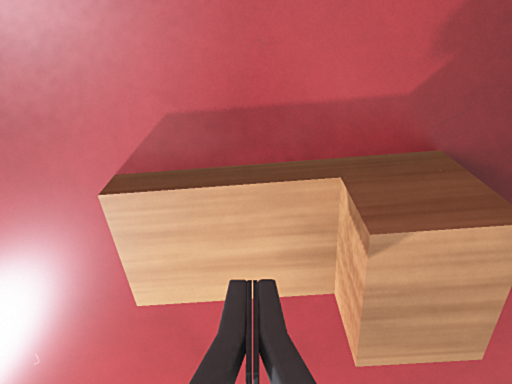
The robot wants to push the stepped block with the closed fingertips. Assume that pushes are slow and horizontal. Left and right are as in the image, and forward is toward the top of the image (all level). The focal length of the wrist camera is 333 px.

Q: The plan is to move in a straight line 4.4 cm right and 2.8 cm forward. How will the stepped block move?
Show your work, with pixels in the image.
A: The push goes from [252, 291] to [412, 214].
In the image, it goes mostly right.
The center of mass is at [326, 245]. Projected to the push's height, it's at [342, 297].
The push's line passes above the center of mass.
Pushing right, above the center of mass, turns it clockwise.
Answer: It slides, and turns clockwise by about 15° (seen from above).

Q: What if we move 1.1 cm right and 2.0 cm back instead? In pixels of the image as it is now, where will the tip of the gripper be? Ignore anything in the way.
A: [283, 333]

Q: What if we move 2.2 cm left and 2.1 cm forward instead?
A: [172, 237]

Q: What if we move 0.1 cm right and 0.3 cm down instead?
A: [256, 283]
